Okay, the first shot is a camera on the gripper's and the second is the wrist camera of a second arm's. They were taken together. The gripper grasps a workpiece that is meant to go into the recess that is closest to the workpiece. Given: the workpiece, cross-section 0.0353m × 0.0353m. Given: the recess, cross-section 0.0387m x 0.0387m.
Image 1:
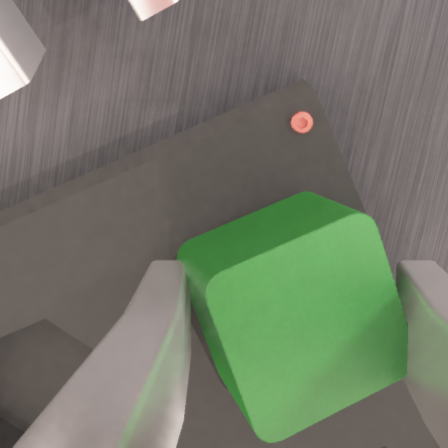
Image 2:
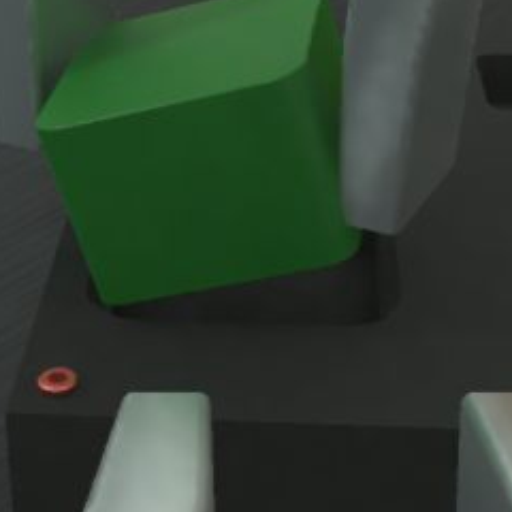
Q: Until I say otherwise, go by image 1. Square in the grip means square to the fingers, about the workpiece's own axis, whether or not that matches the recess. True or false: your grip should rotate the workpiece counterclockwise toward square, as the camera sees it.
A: False
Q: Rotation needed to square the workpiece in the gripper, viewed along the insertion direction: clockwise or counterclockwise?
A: Clockwise
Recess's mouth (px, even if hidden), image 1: (277, 300)
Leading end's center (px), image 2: (241, 219)
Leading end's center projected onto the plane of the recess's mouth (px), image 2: (240, 268)
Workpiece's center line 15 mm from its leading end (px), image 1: (295, 308)
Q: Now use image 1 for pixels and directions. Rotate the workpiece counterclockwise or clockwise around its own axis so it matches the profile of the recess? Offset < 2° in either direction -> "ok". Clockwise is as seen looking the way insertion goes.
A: Counterclockwise
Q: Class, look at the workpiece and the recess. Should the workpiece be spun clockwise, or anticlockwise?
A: anticlockwise
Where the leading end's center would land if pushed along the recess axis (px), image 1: (268, 273)
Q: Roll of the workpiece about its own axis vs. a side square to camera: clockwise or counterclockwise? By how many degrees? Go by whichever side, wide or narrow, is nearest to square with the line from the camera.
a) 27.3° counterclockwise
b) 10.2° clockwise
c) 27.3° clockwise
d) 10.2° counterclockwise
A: c
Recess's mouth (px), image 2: (246, 243)
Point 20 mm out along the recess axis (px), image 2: (247, 116)
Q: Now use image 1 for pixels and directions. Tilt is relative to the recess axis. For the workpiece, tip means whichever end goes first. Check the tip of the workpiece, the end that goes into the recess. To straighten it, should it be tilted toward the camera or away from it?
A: Toward the camera
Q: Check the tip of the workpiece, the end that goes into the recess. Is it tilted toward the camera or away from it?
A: Away from it
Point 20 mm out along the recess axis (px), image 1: (285, 341)
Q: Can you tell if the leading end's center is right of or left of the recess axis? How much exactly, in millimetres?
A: 1.2 mm left
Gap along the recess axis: 7.7 mm
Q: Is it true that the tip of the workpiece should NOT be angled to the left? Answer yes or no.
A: yes
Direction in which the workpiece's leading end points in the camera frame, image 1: [-0.27, -0.10, 0.96]
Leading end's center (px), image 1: (270, 287)
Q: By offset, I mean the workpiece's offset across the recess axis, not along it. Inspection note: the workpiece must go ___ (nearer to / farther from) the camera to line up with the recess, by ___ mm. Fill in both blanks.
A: Farther from, 7.0 mm
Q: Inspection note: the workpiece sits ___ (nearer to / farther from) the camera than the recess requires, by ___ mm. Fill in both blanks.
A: Nearer to, 7.0 mm
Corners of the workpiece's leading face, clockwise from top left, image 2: (144, 184), (372, 137), (359, 262), (94, 311)
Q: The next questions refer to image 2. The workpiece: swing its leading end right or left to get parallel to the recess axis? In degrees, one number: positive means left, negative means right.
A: 16.7
